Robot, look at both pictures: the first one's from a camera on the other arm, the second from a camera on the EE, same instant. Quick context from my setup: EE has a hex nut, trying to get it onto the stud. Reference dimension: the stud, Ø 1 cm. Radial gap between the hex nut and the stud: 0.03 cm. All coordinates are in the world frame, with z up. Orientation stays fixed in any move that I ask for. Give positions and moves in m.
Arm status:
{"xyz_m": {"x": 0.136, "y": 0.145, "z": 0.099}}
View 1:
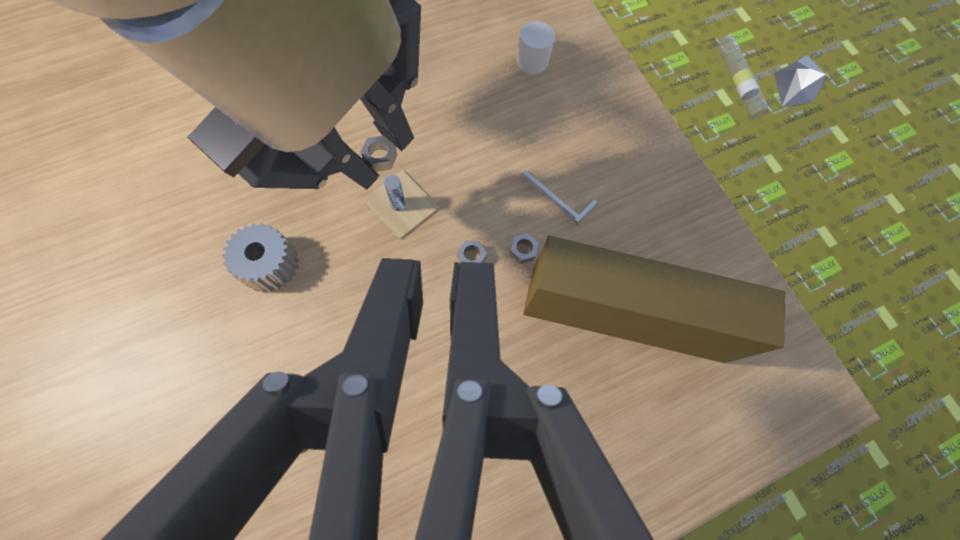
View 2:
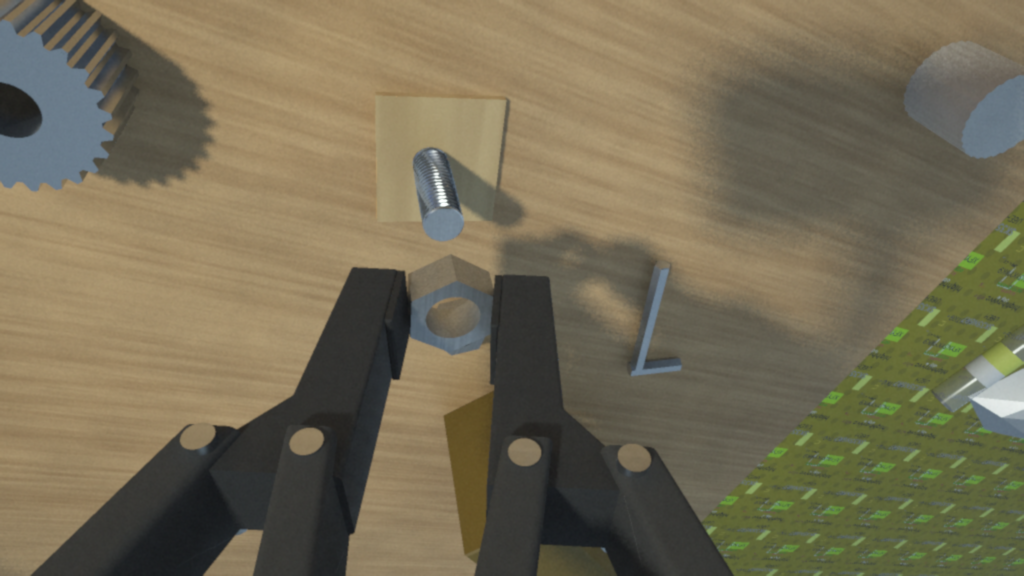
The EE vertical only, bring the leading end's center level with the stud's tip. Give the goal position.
{"x": 0.136, "y": 0.145, "z": 0.073}
